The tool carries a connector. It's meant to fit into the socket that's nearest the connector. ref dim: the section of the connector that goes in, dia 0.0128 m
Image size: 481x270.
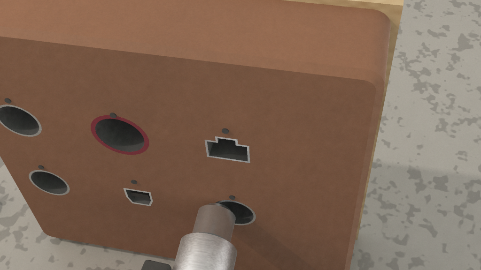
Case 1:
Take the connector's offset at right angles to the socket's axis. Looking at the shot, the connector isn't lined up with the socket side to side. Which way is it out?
Left
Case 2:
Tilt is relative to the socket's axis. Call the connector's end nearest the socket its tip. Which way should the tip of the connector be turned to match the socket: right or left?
Right
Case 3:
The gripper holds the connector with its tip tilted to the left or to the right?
The tip is tilted to the left.
